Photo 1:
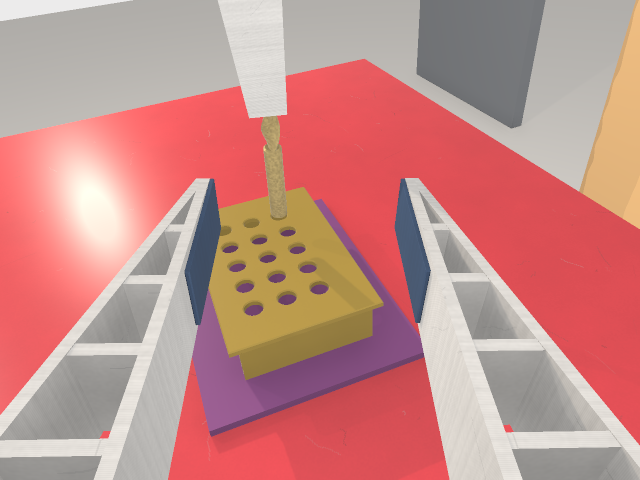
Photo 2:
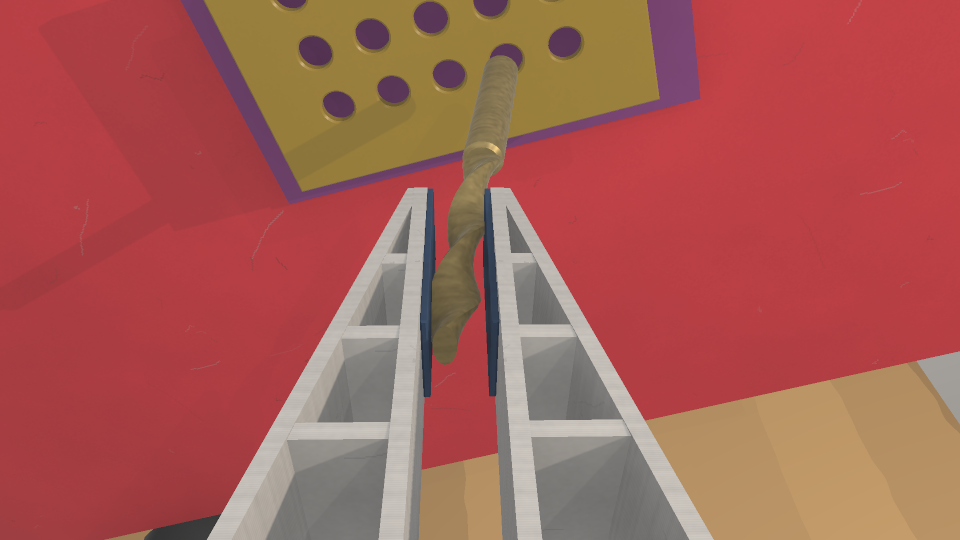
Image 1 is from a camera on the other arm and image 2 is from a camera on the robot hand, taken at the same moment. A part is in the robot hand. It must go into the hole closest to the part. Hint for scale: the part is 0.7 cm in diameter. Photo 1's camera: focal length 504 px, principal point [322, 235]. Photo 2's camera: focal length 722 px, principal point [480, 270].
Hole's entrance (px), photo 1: [287, 230]
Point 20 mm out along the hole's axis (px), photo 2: [511, 101]
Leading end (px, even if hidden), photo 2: [501, 70]
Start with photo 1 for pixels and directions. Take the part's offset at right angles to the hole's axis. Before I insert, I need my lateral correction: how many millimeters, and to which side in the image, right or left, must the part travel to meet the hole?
3 mm, right
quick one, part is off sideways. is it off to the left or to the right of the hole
to the left
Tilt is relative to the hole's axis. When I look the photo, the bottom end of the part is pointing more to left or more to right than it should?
left
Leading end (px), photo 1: [279, 213]
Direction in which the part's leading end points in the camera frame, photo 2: [0.11, -0.65, 0.75]
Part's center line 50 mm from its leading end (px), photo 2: [471, 215]
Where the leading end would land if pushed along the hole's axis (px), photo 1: [282, 233]
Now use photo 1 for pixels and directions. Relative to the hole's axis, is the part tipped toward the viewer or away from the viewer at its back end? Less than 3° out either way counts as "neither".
Toward
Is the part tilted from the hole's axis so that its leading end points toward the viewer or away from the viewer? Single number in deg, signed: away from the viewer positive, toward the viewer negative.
8.0
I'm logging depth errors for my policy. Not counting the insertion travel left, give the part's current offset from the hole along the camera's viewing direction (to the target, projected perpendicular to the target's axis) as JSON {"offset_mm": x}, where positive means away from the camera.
{"offset_mm": -2}
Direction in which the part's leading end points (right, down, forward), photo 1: [0.01, 0.70, 0.72]
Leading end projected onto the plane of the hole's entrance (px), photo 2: [498, 49]
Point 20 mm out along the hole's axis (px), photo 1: [282, 192]
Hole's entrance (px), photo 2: [506, 61]
